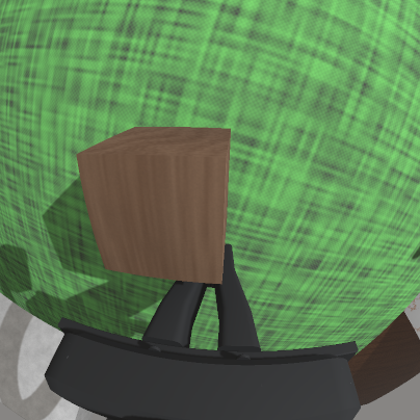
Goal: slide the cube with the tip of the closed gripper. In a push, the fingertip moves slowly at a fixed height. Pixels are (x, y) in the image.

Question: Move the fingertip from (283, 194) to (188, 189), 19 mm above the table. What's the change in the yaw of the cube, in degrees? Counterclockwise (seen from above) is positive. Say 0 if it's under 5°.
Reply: 0
